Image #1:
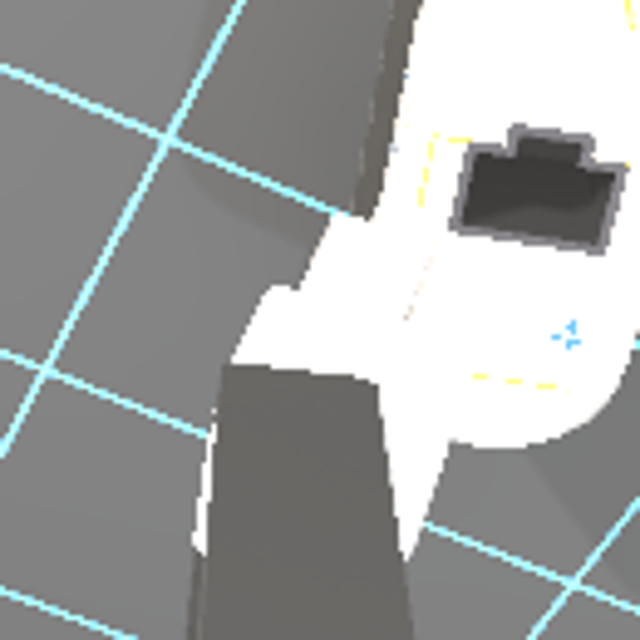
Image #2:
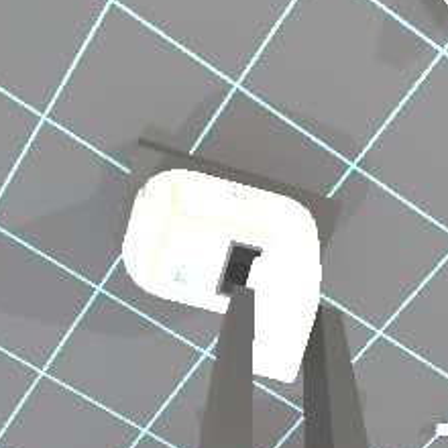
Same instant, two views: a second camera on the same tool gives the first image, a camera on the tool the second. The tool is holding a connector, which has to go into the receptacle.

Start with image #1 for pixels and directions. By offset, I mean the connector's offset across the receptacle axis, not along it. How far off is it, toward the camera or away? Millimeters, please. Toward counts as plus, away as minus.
+6 mm
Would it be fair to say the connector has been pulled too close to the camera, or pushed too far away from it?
pulled
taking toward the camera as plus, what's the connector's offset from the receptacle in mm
+6 mm
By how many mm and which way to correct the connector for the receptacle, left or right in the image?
11 mm right
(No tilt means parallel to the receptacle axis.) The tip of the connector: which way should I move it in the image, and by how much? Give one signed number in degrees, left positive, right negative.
11.9°
